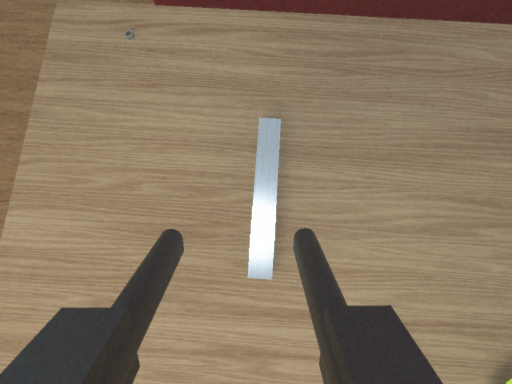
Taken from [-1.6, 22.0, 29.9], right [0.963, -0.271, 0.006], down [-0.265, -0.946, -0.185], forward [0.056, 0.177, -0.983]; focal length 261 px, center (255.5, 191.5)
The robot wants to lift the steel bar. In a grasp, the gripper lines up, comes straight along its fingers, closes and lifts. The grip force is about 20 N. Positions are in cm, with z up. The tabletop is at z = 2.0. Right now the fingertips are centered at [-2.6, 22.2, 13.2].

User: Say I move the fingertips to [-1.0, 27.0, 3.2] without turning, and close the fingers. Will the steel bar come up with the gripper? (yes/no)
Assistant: yes

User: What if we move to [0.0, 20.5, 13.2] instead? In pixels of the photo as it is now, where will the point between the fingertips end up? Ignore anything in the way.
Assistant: [286, 258]

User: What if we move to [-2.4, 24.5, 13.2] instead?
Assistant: [233, 207]

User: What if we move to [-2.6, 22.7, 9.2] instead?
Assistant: [240, 235]

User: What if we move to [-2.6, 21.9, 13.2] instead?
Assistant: [239, 247]

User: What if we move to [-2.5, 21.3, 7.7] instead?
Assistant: [246, 252]

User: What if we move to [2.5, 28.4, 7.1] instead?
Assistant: [279, 159]

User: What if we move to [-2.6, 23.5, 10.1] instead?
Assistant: [236, 226]
